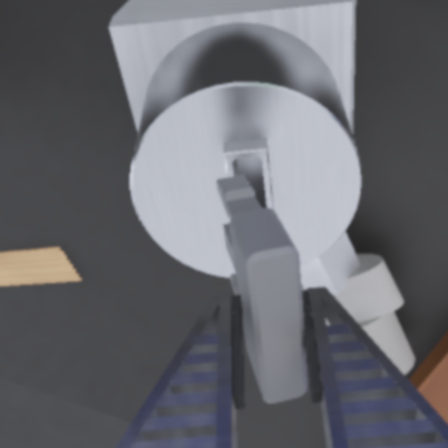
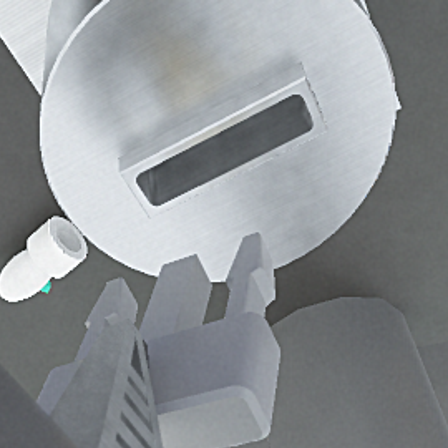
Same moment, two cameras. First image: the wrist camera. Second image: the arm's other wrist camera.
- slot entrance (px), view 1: (253, 209)
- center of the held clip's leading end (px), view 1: (237, 232)
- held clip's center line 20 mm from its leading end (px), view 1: (254, 272)
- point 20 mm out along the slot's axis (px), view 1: (255, 252)
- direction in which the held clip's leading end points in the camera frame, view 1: [-0.25, -0.57, 0.78]
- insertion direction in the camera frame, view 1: [-0.06, -0.73, 0.68]
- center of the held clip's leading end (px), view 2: (187, 273)
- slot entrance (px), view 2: (223, 153)
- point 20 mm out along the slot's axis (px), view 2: (235, 213)
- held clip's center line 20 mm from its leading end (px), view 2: (167, 340)
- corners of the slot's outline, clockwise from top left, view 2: (132, 177), (300, 90), (316, 128), (153, 209)
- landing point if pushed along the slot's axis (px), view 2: (177, 194)
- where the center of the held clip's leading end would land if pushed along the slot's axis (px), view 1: (235, 176)
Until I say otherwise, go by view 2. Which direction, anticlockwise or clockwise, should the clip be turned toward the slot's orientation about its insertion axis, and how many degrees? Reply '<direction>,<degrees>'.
anticlockwise,2
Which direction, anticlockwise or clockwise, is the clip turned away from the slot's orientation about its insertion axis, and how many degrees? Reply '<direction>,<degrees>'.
clockwise,2
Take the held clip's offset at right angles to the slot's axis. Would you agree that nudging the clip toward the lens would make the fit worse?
No
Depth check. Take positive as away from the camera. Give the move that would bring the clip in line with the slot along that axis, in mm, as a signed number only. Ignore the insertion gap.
-7.1
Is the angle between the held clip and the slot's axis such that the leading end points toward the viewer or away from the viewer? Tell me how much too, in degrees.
8° away
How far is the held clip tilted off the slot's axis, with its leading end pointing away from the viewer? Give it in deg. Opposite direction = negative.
8
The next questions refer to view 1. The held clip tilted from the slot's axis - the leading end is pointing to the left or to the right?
left
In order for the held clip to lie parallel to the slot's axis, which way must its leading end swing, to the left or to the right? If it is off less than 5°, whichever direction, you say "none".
right
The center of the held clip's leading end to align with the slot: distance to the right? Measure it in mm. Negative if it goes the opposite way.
4.6
